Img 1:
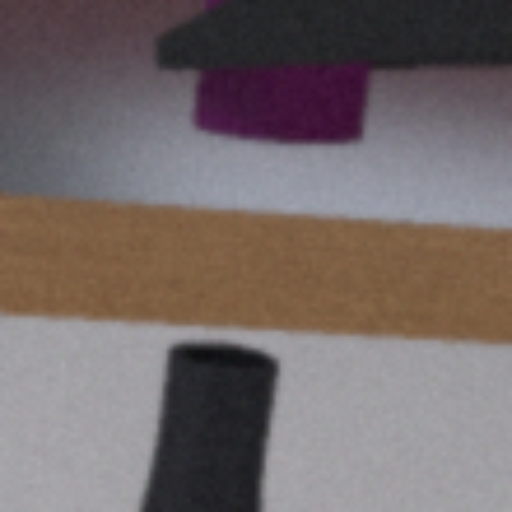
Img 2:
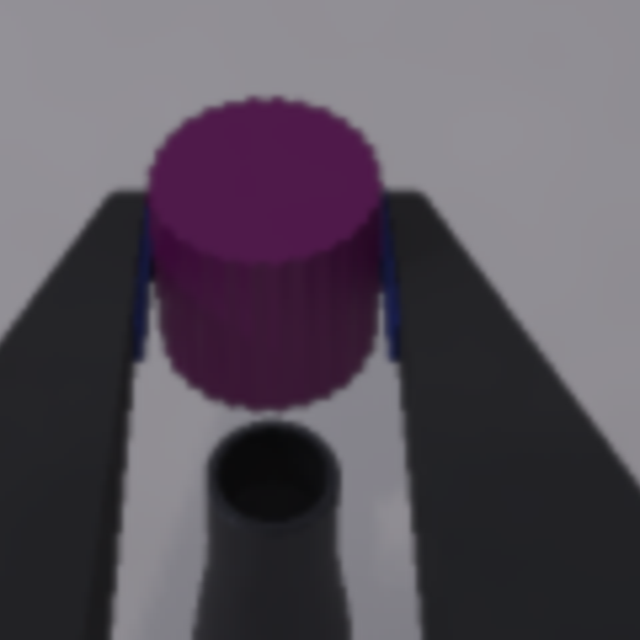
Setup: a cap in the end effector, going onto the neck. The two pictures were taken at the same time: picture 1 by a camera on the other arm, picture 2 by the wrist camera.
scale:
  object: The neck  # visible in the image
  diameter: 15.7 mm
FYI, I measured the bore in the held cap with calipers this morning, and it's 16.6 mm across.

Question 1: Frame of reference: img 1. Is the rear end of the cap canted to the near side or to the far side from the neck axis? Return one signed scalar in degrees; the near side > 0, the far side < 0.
-0.5
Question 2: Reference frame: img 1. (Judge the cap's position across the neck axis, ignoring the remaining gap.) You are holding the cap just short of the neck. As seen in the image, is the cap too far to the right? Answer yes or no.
Yes
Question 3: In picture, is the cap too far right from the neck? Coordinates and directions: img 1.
Yes
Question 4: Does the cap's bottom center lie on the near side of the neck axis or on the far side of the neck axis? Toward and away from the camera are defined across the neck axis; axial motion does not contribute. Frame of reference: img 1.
near side
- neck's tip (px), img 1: x=224, y=355
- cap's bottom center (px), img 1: x=277, y=131
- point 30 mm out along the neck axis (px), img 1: x=255, y=140
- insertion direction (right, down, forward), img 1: [-0.09, 0.94, 0.34]
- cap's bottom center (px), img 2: x=268, y=324
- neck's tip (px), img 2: x=272, y=474
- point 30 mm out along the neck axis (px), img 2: x=272, y=306
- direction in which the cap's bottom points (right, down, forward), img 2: [0.02, 0.77, 0.64]
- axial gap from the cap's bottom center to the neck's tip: 3.20 cm
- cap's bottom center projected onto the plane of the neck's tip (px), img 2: x=269, y=504
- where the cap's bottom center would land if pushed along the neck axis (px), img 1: x=242, y=363
